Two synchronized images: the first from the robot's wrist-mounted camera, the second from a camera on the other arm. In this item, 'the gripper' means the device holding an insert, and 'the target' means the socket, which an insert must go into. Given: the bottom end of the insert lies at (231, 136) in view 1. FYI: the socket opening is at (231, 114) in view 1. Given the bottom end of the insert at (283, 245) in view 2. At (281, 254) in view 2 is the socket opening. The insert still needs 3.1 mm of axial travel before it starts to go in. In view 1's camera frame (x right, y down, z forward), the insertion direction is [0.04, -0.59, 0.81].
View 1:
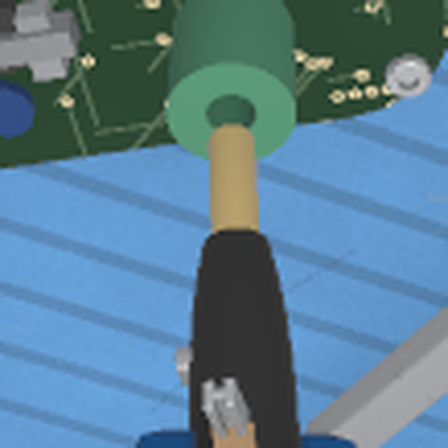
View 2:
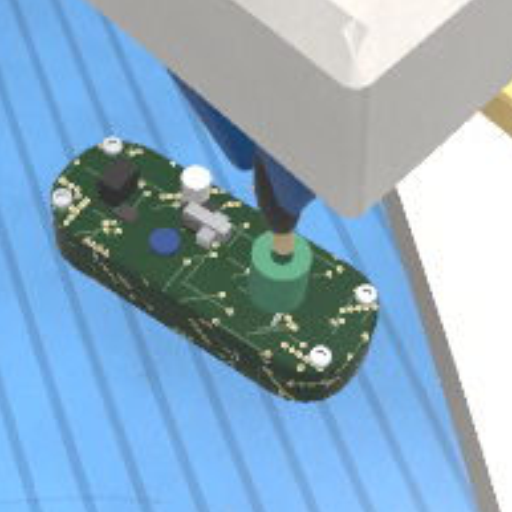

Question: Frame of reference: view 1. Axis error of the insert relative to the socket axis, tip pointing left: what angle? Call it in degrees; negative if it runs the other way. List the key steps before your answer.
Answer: Tip at (231, 136)
30 mm back along its center line: (244, 440)
If it were straight, that would be at (225, 393)
The difference has a component of 20.8 px right
At about 12.85 px/mm, that's 20.8 / 12.85 = 1.6 mm
Its back end leans asin(1.6 / 30) = 3° that way, so its tip points left
Answer: 3
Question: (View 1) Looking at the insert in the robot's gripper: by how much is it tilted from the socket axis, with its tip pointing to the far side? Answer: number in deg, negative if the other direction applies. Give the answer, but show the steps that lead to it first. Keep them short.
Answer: Tip at (231, 136)
30 mm back along its center line: (244, 440)
If it were straight, that would be at (225, 393)
The difference has a component of 54.1 px to the far side
At about 8.43 px/mm, that's 54.1 / 8.43 = 6.4 mm
Its back end leans asin(6.4 / 30) = 12° that way, so its tip points to the near side
Answer: -12
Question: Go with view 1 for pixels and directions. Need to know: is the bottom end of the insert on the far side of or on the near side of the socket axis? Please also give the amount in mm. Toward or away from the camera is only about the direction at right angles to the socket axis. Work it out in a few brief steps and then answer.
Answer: View 1: tip at (231, 136), socket at (231, 114)
View 2: tip at (283, 245), socket at (281, 254)
Let g be the gap along the axis, d the offset away from view 1's camera, and s the offset to the right in view 1
s ≈ 0.1 mm
In view 1 it looks 2.0 mm out along the axis: 0.64 g + 0.77 d = 2.0
In view 2 it looks 1.7 mm out along the axis: 0.56 g - 0.65 d - 0.51 s = 1.7
Solving: g = 3.1 mm, d = 0.0 mm
Answer: 0.0 mm
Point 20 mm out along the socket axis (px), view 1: (227, 269)
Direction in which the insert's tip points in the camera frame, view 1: [-0.01, -0.75, 0.66]
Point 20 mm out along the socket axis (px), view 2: (291, 194)
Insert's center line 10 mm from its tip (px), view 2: (281, 224)
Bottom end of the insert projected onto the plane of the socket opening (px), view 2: (282, 254)
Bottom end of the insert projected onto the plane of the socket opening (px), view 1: (231, 114)
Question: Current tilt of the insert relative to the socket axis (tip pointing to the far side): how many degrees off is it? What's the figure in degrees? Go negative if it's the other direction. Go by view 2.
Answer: 12
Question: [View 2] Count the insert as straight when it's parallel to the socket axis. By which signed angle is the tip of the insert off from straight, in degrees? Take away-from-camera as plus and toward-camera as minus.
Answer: +12°
